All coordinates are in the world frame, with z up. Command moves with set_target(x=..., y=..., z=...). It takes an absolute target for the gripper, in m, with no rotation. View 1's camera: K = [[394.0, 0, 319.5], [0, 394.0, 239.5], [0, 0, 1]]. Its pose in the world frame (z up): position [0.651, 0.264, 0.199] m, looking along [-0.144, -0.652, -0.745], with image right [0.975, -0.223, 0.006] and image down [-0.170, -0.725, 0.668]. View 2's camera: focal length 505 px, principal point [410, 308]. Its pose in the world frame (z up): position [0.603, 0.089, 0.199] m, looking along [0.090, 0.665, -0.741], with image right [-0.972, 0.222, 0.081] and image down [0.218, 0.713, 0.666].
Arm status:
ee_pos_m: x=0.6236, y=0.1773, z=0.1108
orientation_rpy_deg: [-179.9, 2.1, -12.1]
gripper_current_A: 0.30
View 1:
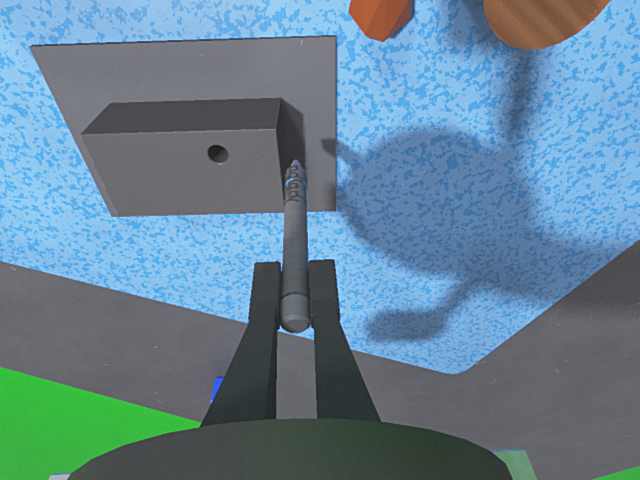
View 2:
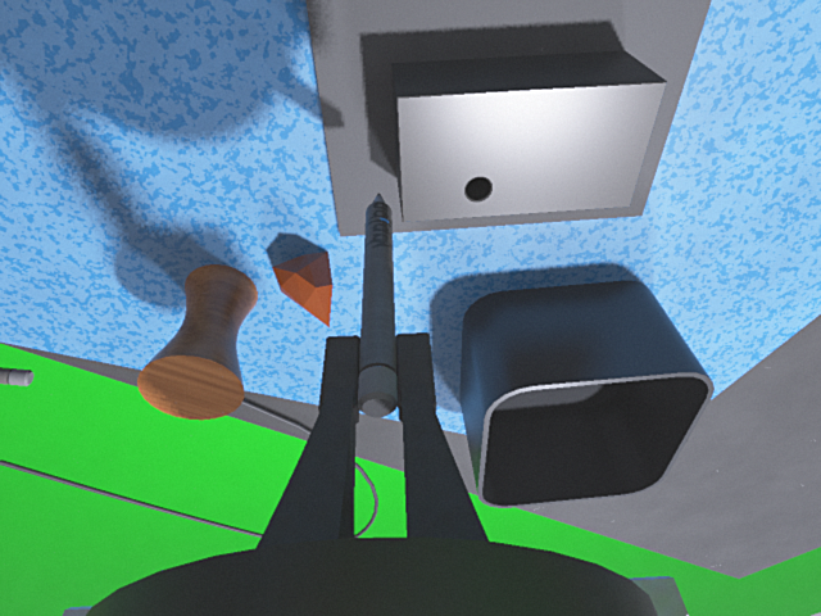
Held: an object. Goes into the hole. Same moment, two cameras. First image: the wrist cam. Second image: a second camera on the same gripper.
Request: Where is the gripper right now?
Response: x=0.6236, y=0.1773, z=0.1108
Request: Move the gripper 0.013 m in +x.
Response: set_target(x=0.6366, y=0.1773, z=0.1108)
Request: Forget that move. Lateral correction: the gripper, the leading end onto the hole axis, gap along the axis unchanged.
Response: set_target(x=0.5888, y=0.1863, z=0.1108)
